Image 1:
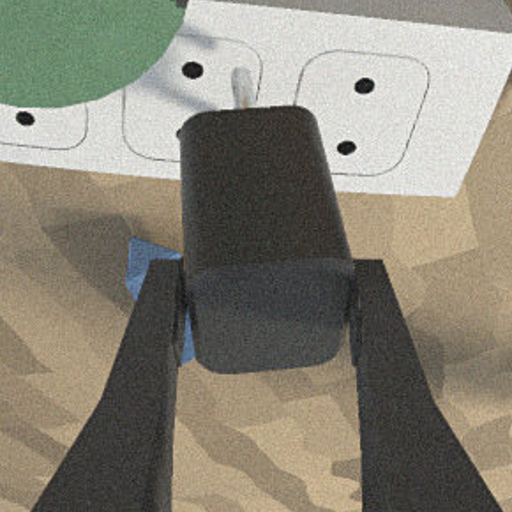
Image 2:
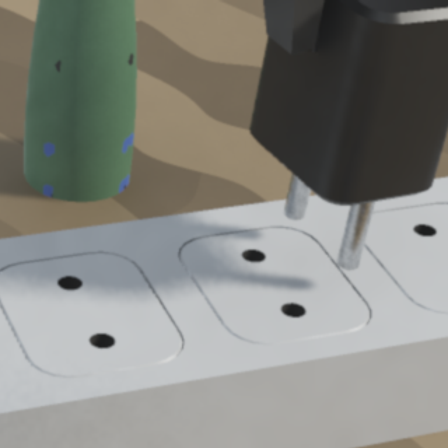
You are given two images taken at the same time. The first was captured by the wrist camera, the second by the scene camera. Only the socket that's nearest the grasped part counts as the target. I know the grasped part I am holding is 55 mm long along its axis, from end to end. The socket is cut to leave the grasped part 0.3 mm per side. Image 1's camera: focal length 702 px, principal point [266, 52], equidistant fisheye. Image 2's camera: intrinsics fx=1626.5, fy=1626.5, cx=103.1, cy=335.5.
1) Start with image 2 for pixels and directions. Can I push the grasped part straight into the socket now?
Not yet. Swing the grasped part's tail end 3.5° to the left and 2.5° nearer to the camera, pivoting on its tip. Turn it 8.3° clockwise, as seen from its tail end. Shift the grasped part 8 mm to the left and 9 mm nearer to the camera. Then slide it straight in.
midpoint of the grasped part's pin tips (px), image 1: [241, 108]
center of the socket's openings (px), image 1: [189, 103]
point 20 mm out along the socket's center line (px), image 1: [184, 166]
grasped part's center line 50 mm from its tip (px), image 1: [268, 300]
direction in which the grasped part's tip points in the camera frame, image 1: [-0.11, -0.58, 0.81]
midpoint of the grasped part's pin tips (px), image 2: [319, 240]
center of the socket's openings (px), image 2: [273, 282]
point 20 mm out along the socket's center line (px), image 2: [286, 194]
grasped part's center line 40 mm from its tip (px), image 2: [364, 54]
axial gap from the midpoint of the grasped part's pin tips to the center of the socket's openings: 5 mm
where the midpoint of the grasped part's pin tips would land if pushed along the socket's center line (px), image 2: [316, 262]
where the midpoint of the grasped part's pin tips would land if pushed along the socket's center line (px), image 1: [241, 93]
